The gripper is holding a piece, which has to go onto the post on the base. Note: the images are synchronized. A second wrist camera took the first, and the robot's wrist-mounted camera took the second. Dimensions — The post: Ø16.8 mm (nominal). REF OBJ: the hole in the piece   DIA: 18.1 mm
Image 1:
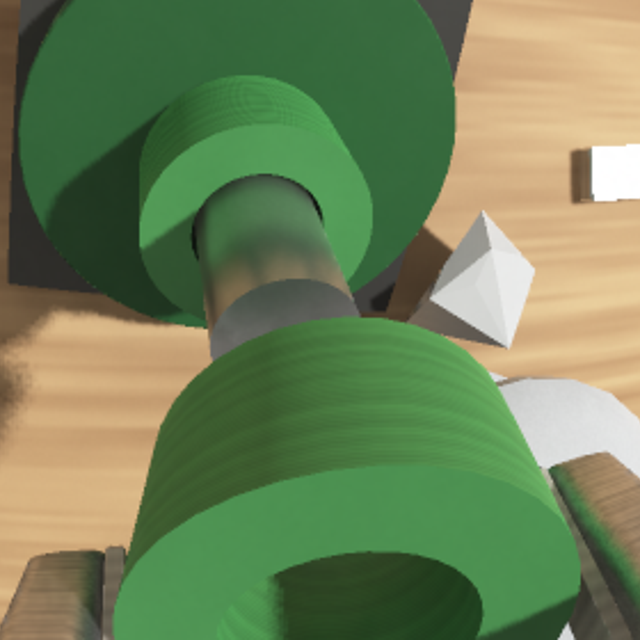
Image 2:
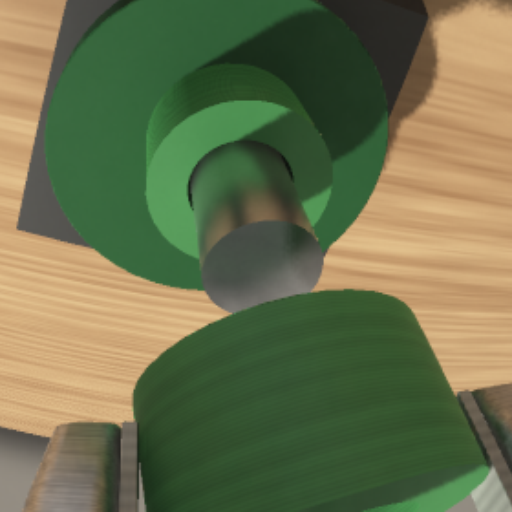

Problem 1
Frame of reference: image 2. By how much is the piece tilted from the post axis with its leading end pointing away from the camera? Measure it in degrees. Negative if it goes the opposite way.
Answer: -13
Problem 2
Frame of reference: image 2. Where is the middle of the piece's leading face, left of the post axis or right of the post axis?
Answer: Left
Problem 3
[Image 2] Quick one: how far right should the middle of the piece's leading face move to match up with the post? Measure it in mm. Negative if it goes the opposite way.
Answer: +1
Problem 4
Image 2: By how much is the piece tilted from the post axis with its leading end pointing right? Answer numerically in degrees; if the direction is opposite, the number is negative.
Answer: -3
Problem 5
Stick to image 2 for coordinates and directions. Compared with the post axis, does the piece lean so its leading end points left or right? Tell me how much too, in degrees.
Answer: Left, 3°
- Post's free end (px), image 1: (286, 341)
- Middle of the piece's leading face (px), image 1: (334, 473)
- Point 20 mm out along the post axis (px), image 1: (322, 481)
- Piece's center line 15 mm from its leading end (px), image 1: (347, 597)
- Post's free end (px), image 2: (263, 271)
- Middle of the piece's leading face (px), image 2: (279, 379)
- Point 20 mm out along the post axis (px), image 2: (291, 381)
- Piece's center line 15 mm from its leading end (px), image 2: (316, 502)
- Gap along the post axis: 19 mm
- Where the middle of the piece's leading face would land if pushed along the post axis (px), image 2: (254, 272)
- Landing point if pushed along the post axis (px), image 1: (297, 338)
